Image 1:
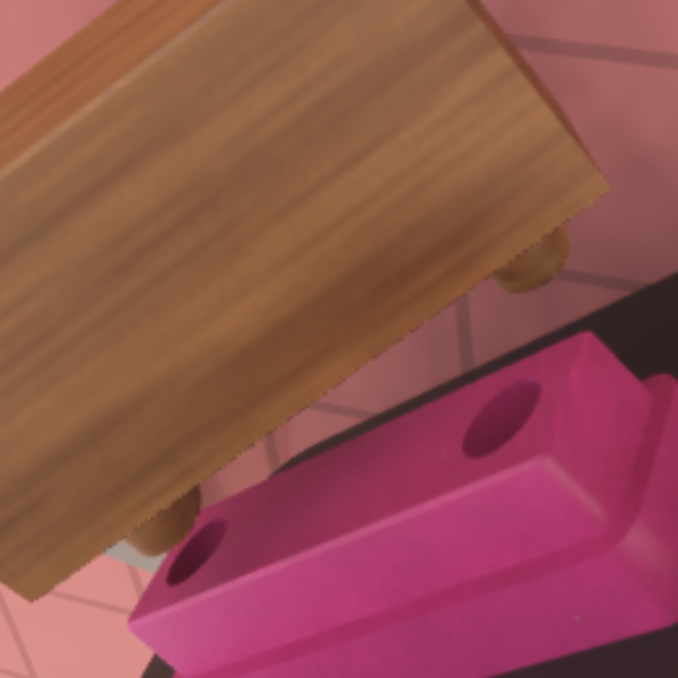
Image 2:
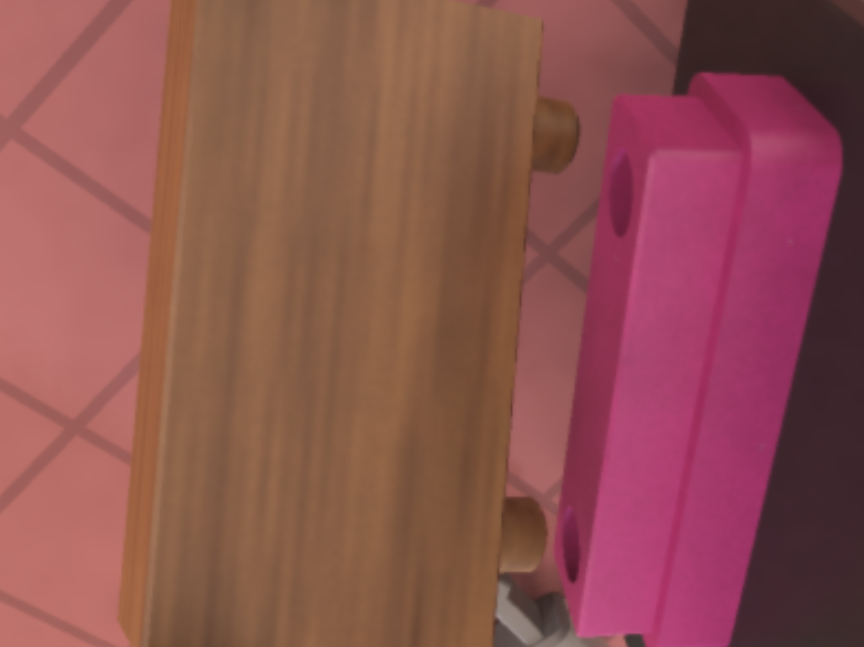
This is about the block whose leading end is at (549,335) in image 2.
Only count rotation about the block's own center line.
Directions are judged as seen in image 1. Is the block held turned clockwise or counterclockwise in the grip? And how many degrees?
Clockwise, 1°
